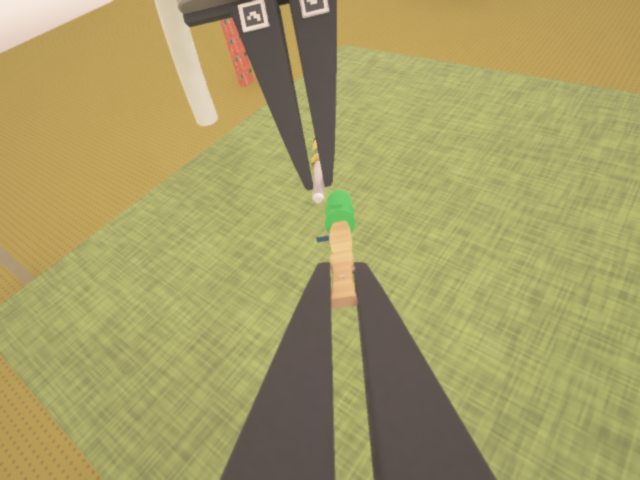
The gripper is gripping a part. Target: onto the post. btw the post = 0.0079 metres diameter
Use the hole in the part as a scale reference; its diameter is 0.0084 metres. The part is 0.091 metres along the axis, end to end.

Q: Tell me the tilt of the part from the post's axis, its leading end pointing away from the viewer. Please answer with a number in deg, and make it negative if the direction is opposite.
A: 0
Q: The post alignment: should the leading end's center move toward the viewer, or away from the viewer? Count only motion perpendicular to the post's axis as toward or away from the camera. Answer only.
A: away
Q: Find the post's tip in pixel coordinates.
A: (318,199)
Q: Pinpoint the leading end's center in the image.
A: (339,201)
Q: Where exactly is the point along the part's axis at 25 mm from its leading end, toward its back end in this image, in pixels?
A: (340,221)
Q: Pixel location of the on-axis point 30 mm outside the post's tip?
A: (317,221)
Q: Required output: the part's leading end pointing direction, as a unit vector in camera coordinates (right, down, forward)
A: [0.02, -0.50, 0.87]
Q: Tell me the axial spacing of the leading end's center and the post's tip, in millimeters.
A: 28
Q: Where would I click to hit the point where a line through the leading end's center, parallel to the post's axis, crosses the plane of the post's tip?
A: (337,182)
